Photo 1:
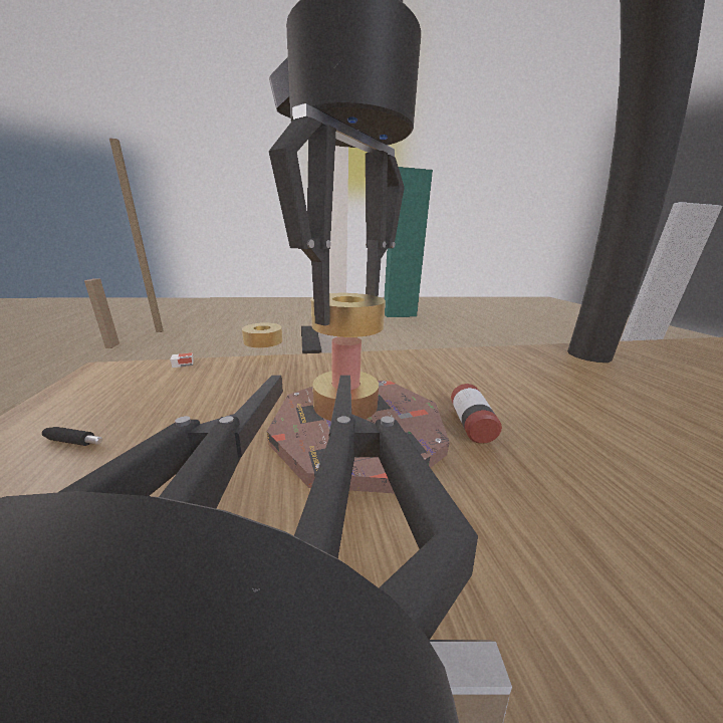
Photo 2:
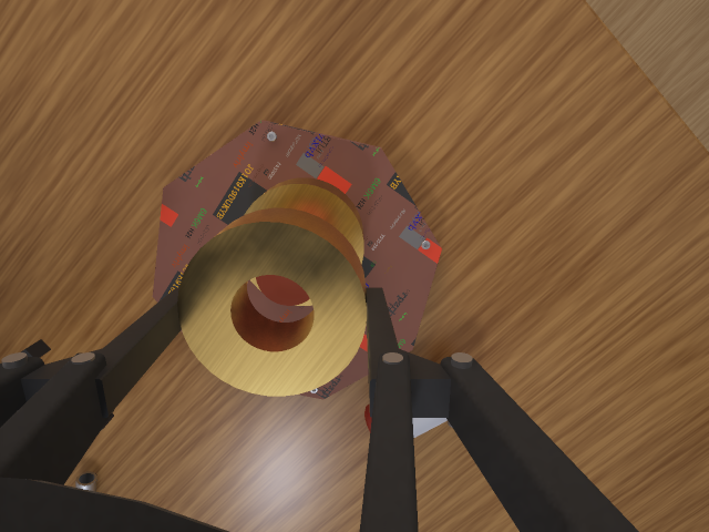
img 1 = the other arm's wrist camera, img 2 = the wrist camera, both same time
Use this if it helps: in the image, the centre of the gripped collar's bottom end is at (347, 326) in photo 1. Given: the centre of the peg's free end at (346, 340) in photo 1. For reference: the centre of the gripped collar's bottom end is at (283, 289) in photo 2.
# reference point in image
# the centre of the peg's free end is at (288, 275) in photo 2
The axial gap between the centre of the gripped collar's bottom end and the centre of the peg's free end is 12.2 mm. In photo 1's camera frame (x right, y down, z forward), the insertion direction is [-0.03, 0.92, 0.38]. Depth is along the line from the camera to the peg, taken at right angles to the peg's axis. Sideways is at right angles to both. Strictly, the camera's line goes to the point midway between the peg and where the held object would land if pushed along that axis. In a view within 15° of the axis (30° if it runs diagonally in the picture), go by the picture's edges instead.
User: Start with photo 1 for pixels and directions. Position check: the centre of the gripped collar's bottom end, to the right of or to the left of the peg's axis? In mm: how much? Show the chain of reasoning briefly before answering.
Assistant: Leading end at (347, 326), peg at (346, 340)
Gap along the axis ≈ 12.2 mm
Pushed straight on, it lands at (347, 340)
Its miss has a component of 1.0 px to the right
Scale that way ≈ 1.22 px/mm
Offset = 1.0 / 1.22 = 0.8 mm
=> 0.8 mm right
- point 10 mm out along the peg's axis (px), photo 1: (346, 328)
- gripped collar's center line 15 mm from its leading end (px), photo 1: (348, 307)
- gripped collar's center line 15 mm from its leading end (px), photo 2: (276, 305)
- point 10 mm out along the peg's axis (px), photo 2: (284, 284)
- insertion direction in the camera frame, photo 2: [0.00, -0.30, 0.95]
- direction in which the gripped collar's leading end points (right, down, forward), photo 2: [0.00, -0.30, 0.95]
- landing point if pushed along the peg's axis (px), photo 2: (288, 277)
